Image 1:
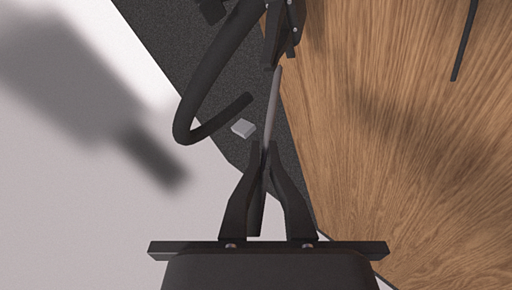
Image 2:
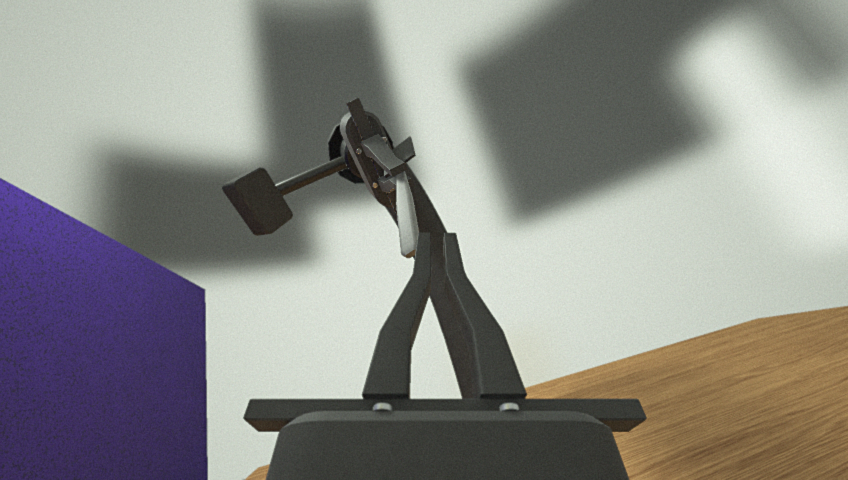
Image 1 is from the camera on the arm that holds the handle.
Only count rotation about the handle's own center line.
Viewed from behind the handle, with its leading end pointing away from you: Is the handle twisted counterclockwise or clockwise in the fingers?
Clockwise

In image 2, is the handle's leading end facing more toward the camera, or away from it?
Toward

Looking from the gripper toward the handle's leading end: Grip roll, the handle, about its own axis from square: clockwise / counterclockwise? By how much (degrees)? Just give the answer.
Clockwise, 17°

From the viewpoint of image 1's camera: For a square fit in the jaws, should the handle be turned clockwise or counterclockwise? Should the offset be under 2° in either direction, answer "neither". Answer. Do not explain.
Counterclockwise
